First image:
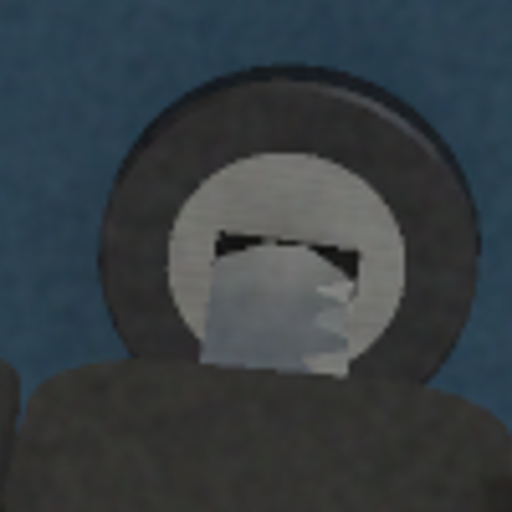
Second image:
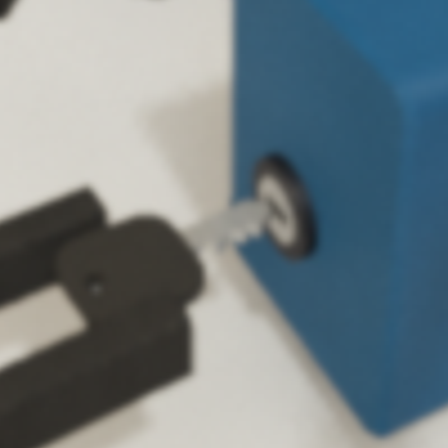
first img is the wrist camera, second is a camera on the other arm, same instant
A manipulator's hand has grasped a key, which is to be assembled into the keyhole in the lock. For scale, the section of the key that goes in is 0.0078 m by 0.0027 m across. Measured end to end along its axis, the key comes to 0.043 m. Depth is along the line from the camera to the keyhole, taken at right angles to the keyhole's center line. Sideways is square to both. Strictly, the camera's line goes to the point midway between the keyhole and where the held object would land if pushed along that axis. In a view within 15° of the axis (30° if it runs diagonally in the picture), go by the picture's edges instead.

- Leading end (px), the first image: (283, 267)
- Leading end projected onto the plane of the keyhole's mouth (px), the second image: (276, 207)

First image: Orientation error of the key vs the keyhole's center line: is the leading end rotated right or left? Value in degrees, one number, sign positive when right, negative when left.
-3
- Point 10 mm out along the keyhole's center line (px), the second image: (233, 227)
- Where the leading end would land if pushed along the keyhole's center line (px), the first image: (286, 256)
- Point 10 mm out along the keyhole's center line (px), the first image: (270, 332)
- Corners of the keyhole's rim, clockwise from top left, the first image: (217, 230), (361, 249), (353, 302), (211, 282)

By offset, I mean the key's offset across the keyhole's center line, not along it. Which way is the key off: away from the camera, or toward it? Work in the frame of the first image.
toward

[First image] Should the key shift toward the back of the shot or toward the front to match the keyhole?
Toward the back
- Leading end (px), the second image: (269, 210)
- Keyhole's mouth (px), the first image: (285, 266)
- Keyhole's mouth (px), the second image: (276, 210)
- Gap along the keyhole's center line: 1.8 mm
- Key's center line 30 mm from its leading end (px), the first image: (262, 495)
